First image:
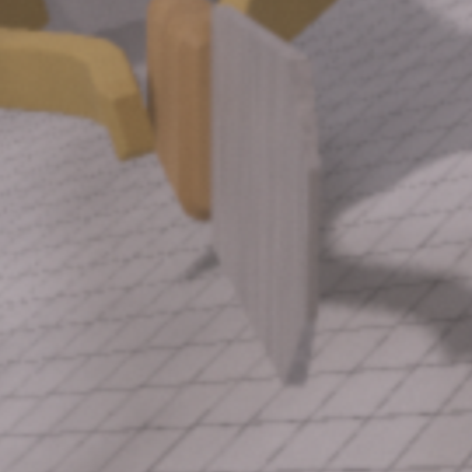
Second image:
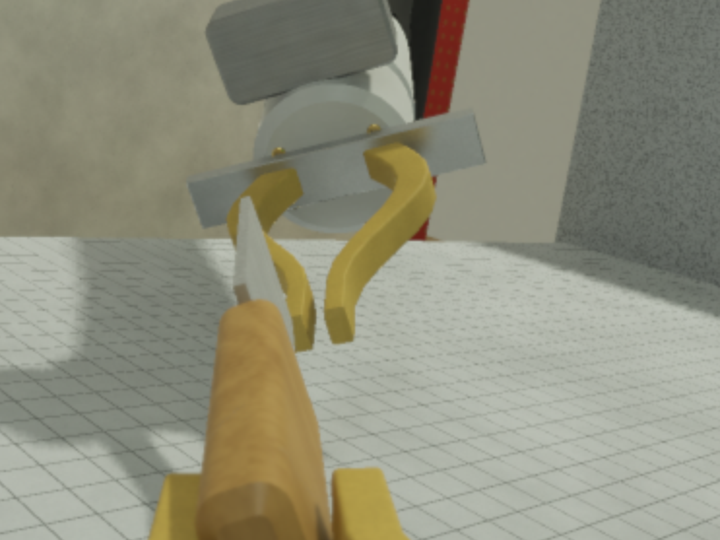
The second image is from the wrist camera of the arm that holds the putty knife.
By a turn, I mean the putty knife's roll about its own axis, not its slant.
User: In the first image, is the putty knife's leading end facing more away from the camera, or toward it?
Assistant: Toward
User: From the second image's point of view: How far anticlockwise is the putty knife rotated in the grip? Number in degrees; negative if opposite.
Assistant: 17
